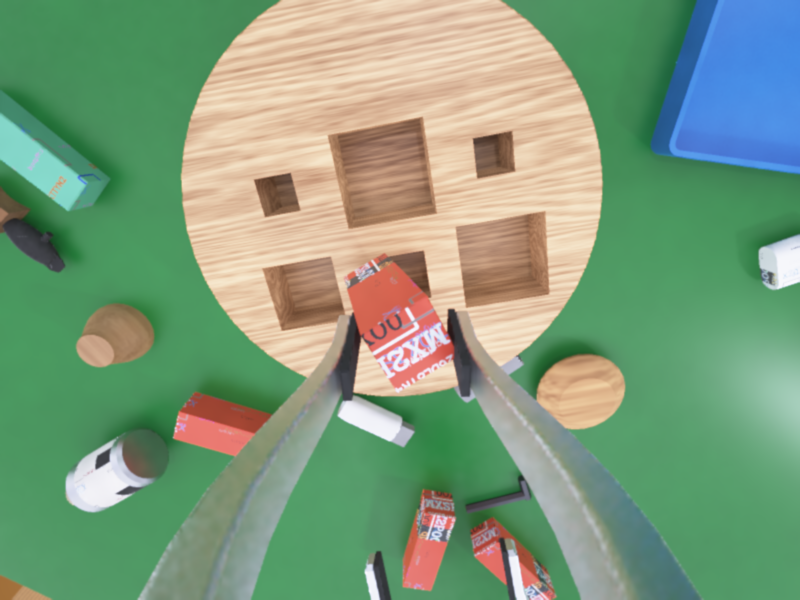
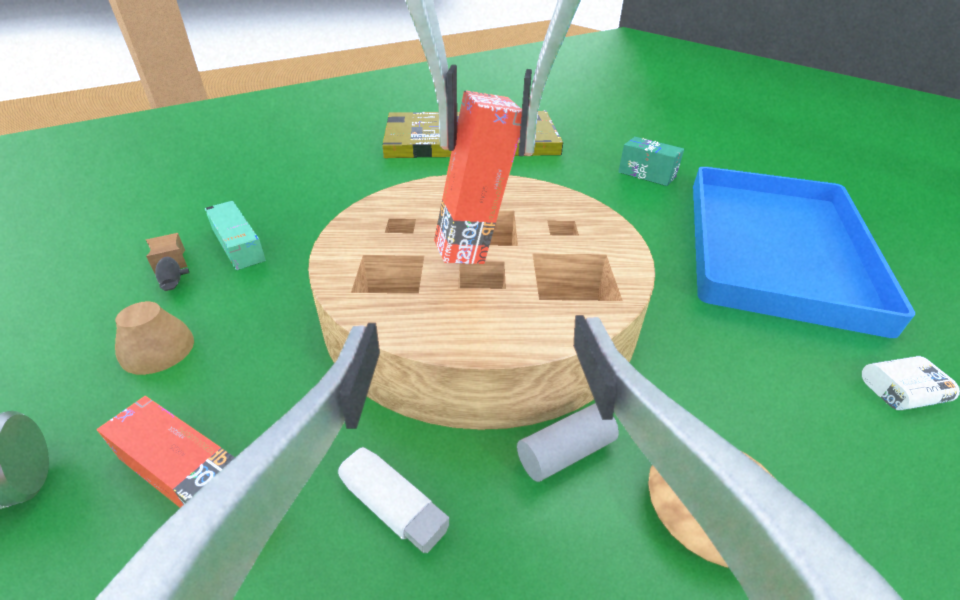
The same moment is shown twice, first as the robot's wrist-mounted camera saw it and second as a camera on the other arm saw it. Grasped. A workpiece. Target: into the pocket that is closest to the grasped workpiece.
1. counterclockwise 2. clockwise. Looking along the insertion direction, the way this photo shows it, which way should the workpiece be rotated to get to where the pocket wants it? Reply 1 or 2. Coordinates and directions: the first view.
2
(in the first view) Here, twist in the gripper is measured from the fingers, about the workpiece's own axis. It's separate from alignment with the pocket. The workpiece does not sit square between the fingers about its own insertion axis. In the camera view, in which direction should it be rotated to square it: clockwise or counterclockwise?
Clockwise
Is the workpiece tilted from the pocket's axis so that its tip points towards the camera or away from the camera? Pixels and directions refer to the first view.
Away
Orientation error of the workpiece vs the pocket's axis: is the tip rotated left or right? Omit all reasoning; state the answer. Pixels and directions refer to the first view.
Left
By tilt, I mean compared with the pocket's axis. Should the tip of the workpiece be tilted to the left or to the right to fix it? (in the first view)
The tip should be tilted to the right.
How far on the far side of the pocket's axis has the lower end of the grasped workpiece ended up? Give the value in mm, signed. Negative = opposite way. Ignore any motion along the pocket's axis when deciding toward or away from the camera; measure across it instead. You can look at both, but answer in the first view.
0
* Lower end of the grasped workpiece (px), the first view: [375, 284]
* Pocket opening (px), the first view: [403, 278]
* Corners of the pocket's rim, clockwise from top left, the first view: [373, 259], [424, 250], [431, 297], [383, 305]
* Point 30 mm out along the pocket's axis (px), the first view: [403, 303]
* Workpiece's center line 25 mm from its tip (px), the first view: [384, 300]
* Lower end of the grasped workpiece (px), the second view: [458, 252]
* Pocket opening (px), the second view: [482, 274]
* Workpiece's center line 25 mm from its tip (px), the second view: [469, 205]
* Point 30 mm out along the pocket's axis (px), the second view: [483, 220]
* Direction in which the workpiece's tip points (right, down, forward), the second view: [-0.22, 0.79, 0.57]
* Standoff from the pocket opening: 11 mm
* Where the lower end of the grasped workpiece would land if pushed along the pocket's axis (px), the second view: [458, 270]
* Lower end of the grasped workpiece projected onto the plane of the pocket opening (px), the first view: [376, 276]
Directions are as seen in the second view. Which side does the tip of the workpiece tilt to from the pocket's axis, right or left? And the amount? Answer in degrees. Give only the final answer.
12.1° left
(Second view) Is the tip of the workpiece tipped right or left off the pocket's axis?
Left
